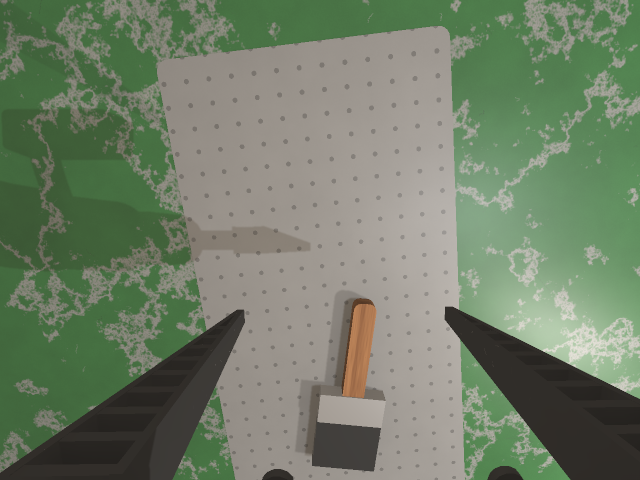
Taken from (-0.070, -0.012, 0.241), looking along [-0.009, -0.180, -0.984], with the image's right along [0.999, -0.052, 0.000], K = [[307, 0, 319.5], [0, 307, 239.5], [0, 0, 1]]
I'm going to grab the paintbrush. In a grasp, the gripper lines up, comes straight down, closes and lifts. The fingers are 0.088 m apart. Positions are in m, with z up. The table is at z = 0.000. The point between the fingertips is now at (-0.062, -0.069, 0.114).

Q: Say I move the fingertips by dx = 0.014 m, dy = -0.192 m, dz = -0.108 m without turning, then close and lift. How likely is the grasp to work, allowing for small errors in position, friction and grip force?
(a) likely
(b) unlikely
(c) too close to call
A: c

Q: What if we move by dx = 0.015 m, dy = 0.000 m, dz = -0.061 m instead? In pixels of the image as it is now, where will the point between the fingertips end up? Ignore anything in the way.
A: (360, 272)

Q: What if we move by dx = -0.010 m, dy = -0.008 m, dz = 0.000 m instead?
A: (322, 331)

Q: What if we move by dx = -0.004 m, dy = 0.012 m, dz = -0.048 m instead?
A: (330, 260)

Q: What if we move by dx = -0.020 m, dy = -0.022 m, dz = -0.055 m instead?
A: (307, 311)
